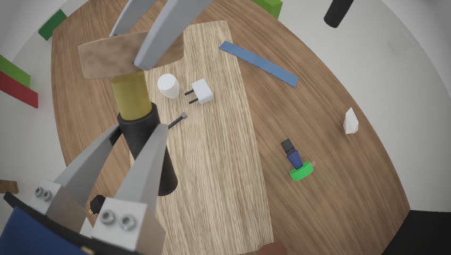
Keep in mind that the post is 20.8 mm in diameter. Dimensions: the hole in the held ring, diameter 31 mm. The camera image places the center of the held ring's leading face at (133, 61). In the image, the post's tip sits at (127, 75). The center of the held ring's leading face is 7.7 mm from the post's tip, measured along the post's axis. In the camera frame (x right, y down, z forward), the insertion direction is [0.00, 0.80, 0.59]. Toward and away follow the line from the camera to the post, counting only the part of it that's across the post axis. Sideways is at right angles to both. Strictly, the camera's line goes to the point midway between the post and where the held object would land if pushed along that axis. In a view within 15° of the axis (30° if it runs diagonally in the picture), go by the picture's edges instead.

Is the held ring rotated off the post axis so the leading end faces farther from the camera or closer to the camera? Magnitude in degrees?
1 degree closer

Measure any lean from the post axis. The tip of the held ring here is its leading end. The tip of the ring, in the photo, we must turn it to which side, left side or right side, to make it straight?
right

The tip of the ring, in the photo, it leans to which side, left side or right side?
left
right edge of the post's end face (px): (144, 71)
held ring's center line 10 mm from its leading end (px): (131, 44)
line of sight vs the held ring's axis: 80 degrees
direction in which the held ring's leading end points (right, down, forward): [-0.03, 0.83, 0.56]
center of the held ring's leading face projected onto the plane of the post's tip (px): (135, 73)
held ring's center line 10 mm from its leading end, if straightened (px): (130, 44)
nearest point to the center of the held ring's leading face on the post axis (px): (124, 63)
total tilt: 3 degrees
